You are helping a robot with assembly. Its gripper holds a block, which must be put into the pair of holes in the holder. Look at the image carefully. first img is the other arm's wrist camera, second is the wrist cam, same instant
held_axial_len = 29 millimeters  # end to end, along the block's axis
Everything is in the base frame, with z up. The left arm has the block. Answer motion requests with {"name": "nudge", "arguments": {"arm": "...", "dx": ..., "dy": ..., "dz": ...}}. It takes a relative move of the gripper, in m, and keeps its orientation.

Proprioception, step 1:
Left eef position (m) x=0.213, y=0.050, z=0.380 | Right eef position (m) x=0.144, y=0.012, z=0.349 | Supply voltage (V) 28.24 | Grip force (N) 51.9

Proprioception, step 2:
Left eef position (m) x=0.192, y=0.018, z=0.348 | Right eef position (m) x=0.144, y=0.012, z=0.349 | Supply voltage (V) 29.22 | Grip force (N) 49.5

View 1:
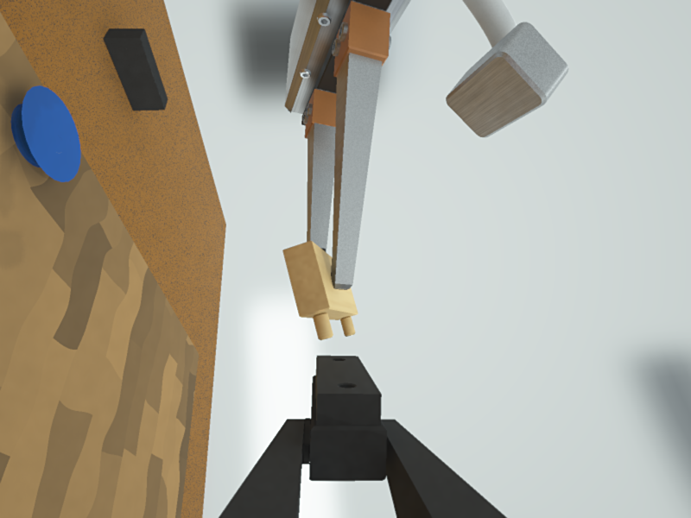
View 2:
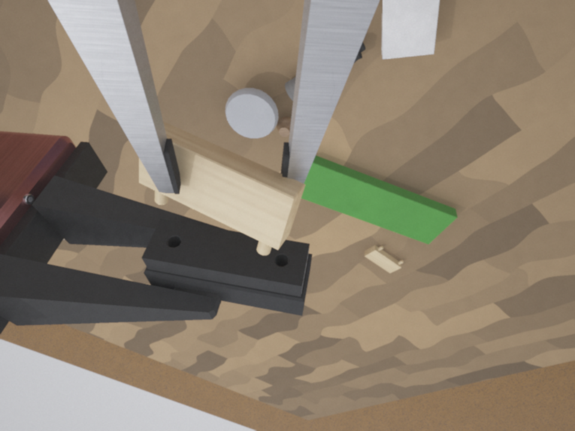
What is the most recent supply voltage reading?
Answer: 29.22 V
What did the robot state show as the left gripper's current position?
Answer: x=0.192, y=0.018, z=0.348
